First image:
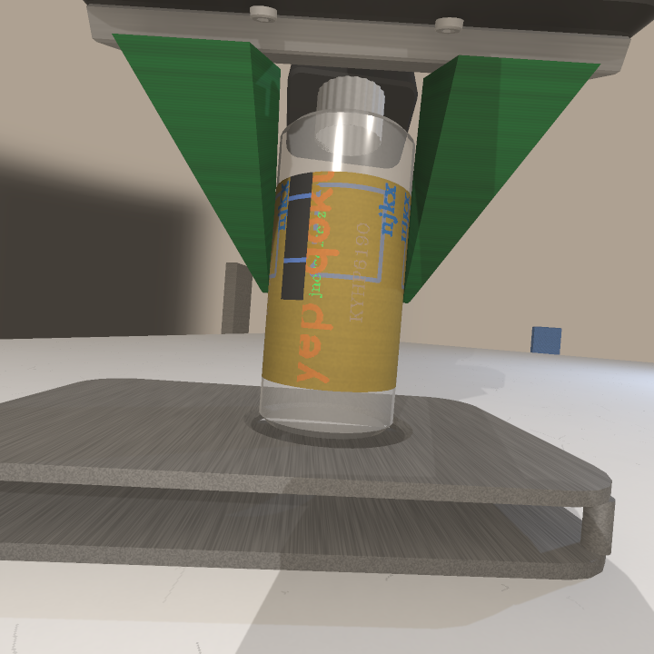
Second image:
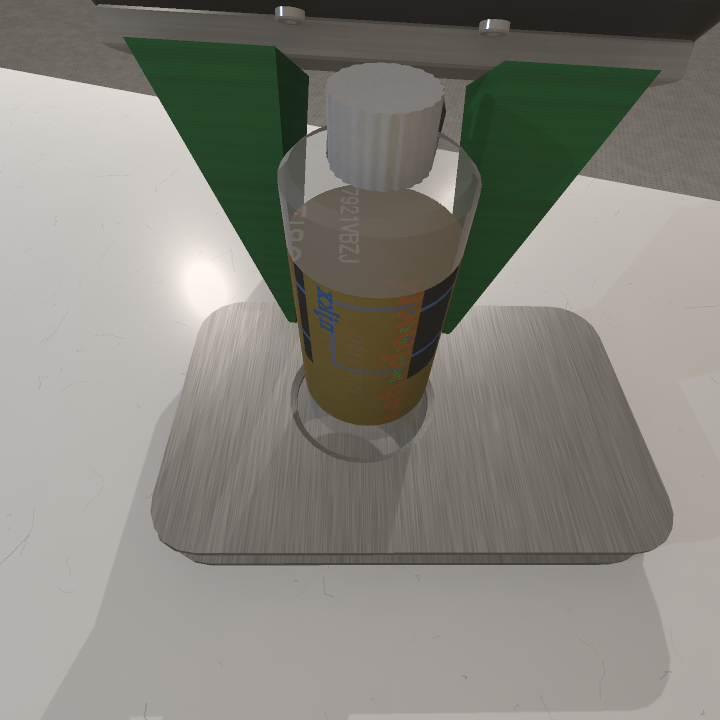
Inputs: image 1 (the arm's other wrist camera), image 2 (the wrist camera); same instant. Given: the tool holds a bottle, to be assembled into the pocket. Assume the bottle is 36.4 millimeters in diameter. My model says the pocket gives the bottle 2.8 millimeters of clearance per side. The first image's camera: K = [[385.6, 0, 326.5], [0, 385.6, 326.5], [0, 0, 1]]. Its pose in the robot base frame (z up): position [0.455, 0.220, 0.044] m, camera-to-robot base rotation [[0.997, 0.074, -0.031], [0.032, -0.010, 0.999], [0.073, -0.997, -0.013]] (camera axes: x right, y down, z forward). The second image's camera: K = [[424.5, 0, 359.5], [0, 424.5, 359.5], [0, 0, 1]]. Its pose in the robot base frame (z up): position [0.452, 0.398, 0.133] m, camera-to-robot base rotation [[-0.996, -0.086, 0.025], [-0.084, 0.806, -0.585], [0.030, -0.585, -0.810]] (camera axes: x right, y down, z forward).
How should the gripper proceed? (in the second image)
It's lined up and straight, so guide it straight in.
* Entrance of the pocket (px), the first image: (328, 420)
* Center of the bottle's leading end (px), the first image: (325, 420)
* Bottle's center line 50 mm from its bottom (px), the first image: (339, 238)
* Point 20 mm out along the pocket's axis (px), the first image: (333, 348)
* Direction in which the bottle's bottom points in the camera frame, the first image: [-0.08, 1.00, 0.01]
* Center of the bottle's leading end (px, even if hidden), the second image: (365, 391)
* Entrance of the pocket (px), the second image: (362, 394)
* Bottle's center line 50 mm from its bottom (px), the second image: (372, 274)
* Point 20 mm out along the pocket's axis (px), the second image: (365, 357)
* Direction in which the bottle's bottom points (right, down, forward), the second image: [-0.02, 0.59, 0.81]
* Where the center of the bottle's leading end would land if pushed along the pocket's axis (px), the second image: (365, 391)
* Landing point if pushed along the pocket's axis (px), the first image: (325, 421)
